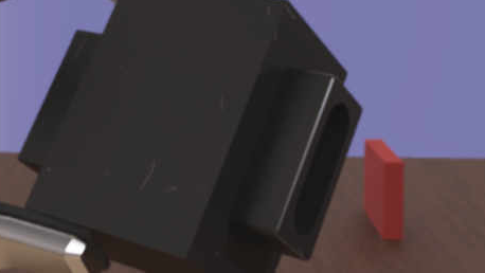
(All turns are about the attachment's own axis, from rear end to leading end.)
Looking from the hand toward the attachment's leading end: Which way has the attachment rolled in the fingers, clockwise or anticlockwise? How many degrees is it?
Clockwise, 17°
